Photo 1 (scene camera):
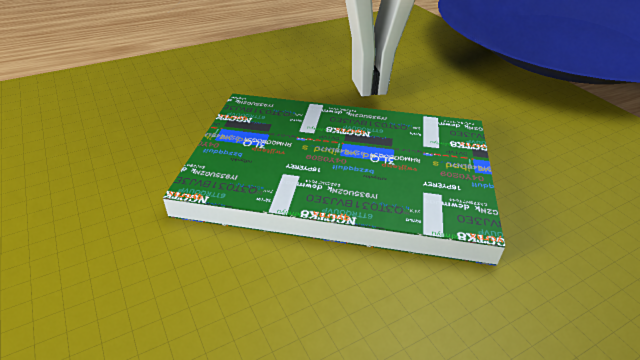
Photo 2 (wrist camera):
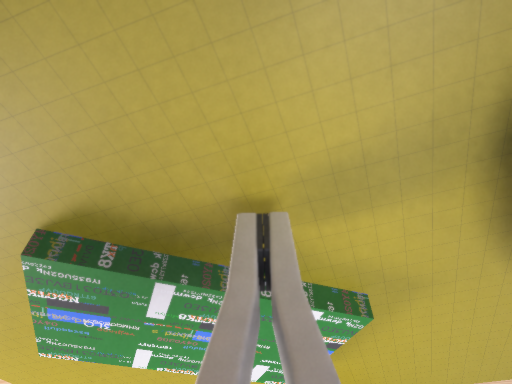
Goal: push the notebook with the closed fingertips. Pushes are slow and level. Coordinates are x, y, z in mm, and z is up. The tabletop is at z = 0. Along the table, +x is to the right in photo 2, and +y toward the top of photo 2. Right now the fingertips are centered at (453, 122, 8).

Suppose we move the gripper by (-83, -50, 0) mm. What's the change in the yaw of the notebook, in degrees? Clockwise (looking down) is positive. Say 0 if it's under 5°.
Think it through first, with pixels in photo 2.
The push goes from (263, 235) to (78, 307).
In photo 2, it goes mostly left.
The center of mass is at (195, 326). Projected to the push's height, it's at (194, 331).
The push's line passes above the center of mass.
Pushing left, above the center of mass, turns it counterclockwise.
Answer: -31
